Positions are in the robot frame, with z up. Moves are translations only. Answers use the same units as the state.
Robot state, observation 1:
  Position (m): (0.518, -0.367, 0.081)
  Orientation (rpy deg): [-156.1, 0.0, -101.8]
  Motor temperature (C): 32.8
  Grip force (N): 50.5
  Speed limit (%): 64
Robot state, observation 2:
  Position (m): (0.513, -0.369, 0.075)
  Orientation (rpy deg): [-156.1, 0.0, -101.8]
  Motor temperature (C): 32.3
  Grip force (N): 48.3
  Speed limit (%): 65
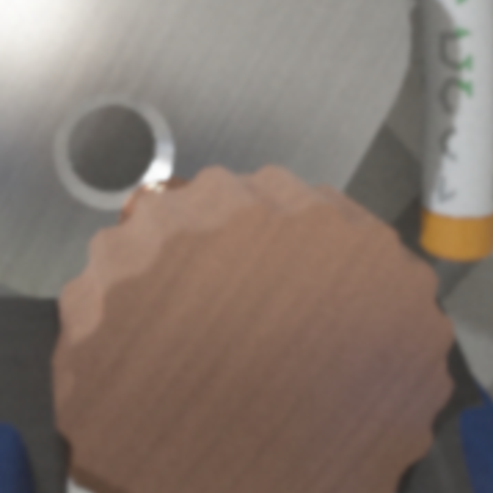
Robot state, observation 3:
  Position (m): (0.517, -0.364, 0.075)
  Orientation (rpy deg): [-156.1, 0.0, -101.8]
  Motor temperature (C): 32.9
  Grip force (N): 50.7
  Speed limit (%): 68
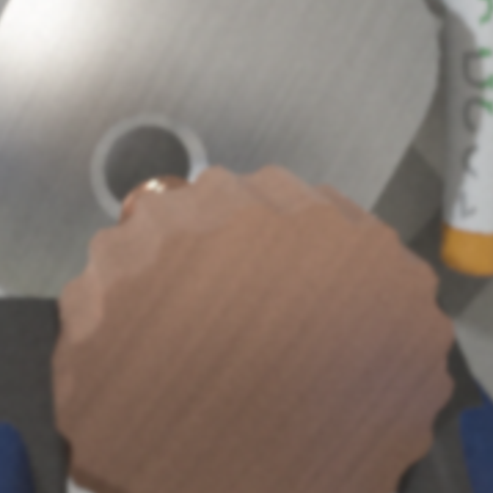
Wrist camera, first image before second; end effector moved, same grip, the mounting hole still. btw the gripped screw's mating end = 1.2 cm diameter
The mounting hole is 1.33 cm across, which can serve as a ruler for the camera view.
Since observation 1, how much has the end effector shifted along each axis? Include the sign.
(-0.001, 0.003, -0.006)
